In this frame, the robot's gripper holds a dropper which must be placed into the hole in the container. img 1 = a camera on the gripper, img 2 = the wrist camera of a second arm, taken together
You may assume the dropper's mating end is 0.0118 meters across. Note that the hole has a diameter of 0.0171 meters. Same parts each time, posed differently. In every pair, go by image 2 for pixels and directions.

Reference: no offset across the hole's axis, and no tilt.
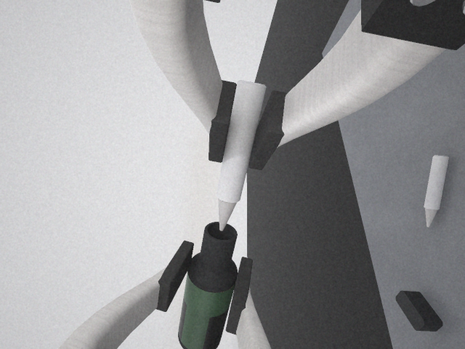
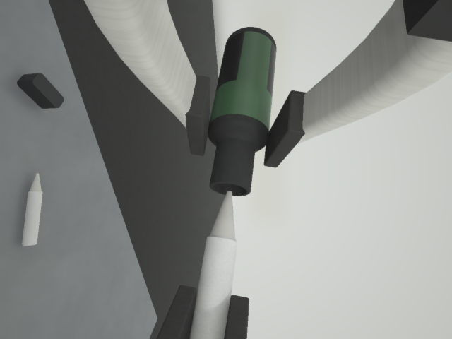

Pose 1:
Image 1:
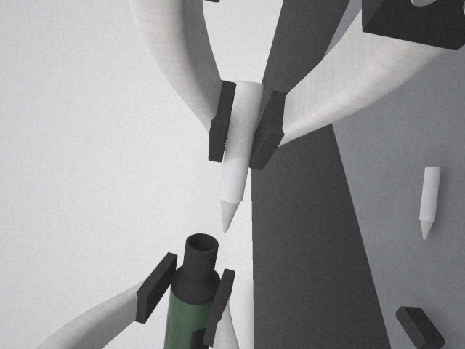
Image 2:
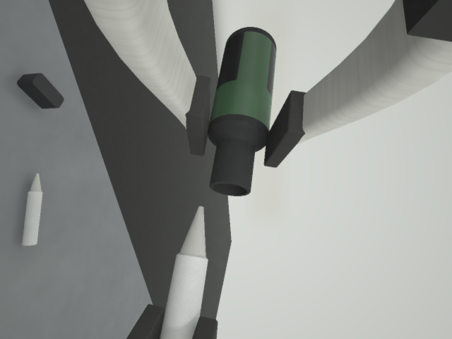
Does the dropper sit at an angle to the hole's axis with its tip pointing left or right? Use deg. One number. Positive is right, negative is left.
-1.0

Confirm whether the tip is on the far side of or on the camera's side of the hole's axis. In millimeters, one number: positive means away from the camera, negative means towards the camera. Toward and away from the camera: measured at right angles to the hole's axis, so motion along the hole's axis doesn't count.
1.7

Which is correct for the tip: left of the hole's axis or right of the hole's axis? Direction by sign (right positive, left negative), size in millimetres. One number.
-12.3
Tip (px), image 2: (201, 206)
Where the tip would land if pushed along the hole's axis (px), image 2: (205, 186)

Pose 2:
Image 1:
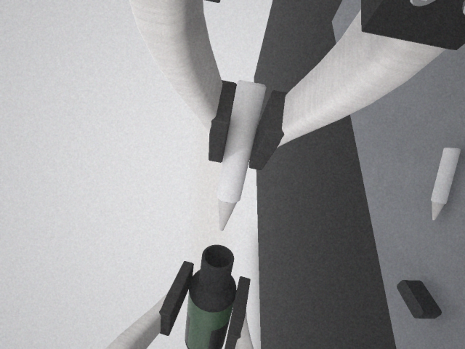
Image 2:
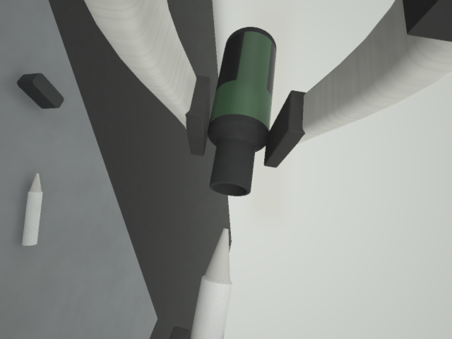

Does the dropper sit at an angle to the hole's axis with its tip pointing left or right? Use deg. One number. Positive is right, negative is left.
1.7

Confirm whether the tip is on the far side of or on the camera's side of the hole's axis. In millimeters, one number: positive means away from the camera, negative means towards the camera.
4.4

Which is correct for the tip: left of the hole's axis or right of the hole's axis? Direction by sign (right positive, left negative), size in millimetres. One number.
1.0
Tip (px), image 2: (226, 228)
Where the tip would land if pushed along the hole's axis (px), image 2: (231, 192)

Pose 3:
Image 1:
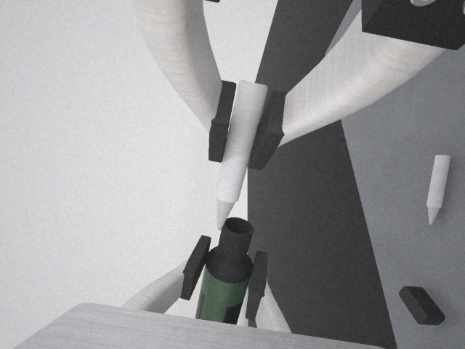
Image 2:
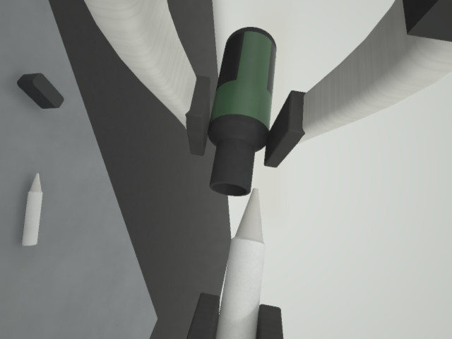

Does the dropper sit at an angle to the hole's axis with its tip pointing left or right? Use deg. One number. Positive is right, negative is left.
1.7

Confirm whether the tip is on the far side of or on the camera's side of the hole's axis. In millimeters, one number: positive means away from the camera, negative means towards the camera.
-10.4

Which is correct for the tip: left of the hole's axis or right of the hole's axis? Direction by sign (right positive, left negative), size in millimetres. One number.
11.9
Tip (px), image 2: (255, 189)
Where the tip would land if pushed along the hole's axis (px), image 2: (256, 186)

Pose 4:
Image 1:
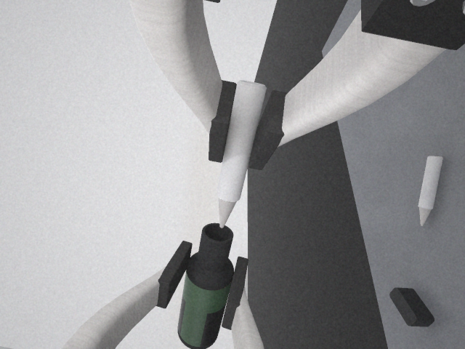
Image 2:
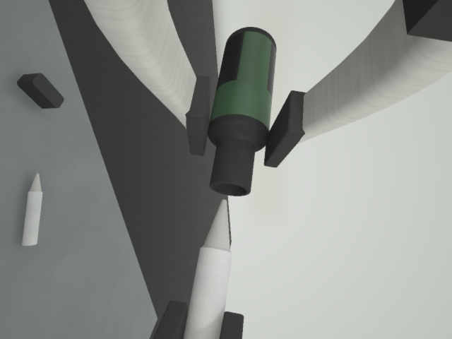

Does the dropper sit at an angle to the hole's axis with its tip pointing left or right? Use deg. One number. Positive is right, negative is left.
0.3

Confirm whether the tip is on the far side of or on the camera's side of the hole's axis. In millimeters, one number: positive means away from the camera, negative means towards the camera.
-2.2

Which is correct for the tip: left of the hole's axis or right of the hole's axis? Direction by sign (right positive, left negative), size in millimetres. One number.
-1.8
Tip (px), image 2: (224, 200)
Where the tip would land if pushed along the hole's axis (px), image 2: (226, 187)

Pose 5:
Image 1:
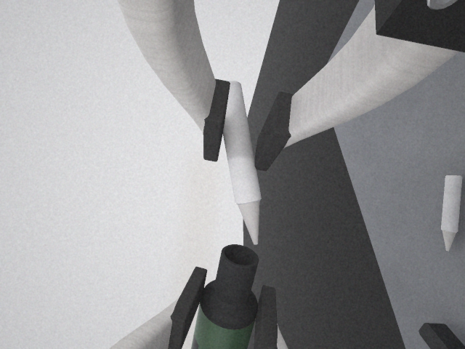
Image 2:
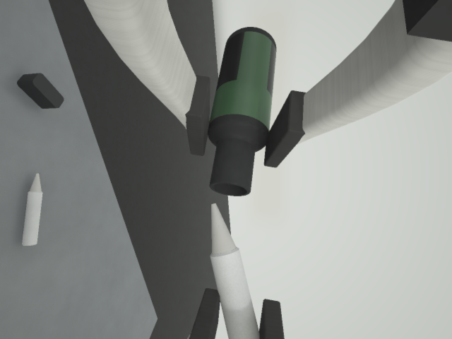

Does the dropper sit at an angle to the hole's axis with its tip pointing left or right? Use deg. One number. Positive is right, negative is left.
-22.6

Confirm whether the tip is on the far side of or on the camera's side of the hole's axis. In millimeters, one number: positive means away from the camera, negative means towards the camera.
1.0

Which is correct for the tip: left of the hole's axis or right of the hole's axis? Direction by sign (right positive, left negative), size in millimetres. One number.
-6.7
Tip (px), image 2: (213, 203)
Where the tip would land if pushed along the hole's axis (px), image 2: (216, 188)
